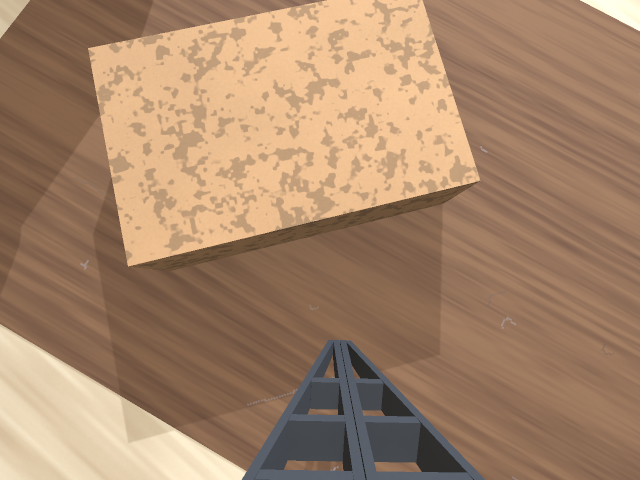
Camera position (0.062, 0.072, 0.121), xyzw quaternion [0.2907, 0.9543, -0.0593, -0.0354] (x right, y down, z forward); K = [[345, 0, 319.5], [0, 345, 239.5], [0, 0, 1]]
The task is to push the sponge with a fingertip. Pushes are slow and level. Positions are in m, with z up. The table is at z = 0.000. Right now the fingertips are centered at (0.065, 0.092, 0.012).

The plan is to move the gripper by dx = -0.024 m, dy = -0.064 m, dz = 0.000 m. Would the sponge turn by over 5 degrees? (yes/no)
no

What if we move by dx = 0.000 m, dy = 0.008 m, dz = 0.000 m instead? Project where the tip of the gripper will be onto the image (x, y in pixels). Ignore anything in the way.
(355, 370)

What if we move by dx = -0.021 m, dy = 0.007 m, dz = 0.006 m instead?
(413, 330)
